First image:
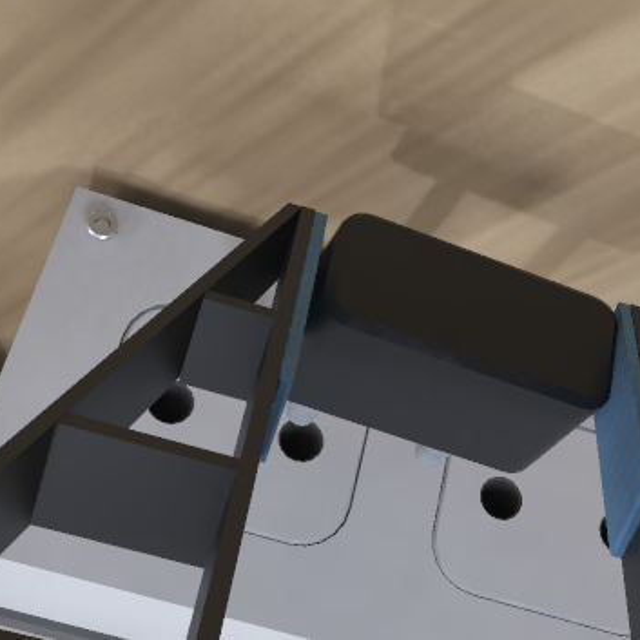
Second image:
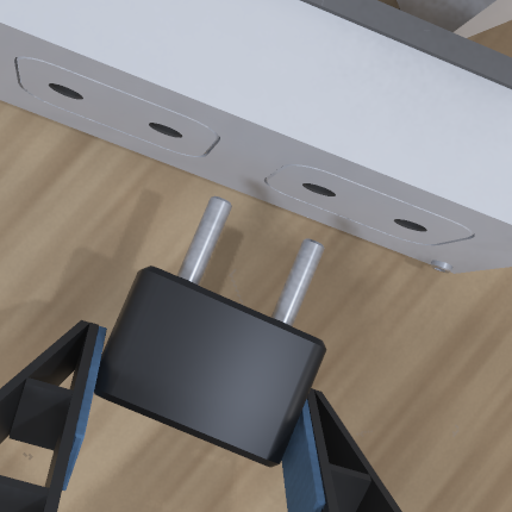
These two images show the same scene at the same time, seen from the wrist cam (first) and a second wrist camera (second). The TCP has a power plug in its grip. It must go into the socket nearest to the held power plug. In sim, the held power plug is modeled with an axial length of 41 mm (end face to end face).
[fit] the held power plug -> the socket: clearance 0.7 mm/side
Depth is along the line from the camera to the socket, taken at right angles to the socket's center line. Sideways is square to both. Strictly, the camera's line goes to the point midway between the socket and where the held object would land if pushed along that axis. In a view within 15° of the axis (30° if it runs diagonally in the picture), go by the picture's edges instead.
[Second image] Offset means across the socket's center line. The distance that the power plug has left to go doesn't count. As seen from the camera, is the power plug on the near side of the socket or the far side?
near

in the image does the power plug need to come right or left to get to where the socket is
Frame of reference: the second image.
right

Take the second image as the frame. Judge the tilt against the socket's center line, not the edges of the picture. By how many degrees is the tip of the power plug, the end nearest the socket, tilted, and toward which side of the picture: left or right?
4° to the right
